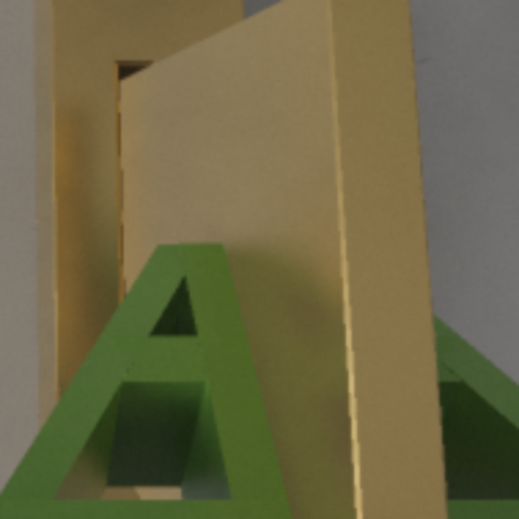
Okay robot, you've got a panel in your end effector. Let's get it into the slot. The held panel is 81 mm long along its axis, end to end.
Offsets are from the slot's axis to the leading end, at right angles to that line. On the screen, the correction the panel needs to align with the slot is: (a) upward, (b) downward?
(a) upward
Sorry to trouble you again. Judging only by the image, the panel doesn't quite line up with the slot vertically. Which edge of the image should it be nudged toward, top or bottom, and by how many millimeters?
Top, 4.7 mm
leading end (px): [142, 273]
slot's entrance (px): [139, 220]
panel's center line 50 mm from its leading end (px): [246, 336]
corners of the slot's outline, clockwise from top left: [118, 65], [151, 65], [161, 383], [126, 383]
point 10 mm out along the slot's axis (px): [151, 223]
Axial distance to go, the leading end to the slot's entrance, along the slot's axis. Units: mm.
Can't tell exactly when looking along the axis: roughly 21 to 39 mm. A side view would settle it.
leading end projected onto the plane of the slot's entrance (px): [105, 252]
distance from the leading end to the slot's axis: 7.0 mm
